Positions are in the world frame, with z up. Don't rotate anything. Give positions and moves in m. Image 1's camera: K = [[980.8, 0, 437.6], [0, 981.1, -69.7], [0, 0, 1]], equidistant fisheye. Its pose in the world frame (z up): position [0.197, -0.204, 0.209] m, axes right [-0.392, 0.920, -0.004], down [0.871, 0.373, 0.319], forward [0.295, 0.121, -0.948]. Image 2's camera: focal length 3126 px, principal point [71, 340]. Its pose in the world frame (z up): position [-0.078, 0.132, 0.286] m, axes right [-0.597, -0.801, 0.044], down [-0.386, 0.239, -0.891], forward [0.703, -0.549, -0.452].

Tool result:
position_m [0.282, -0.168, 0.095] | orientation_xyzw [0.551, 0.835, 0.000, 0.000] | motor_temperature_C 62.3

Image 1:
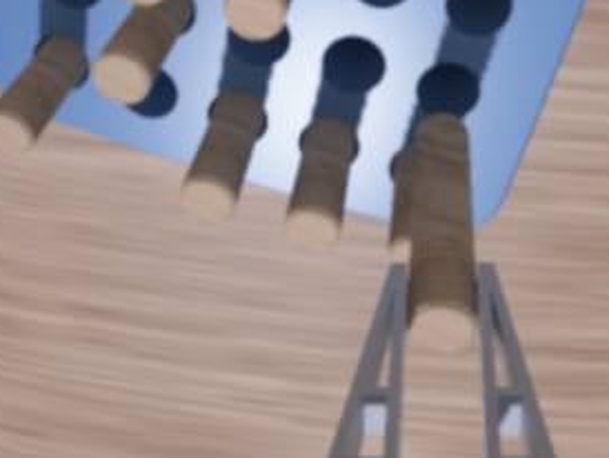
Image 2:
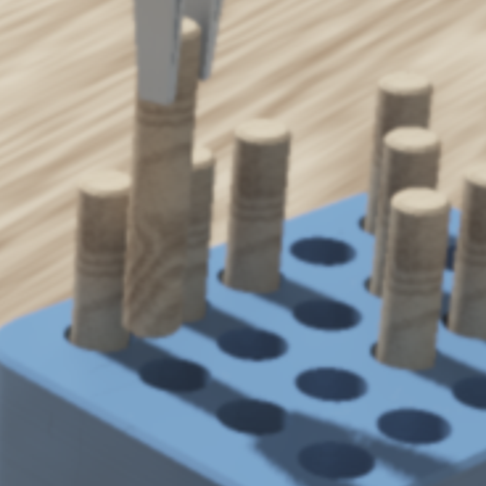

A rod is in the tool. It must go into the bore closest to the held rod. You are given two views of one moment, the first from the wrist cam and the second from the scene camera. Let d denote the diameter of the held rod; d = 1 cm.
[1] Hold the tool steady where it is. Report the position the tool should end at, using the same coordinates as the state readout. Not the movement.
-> [0.282, -0.168, 0.095]
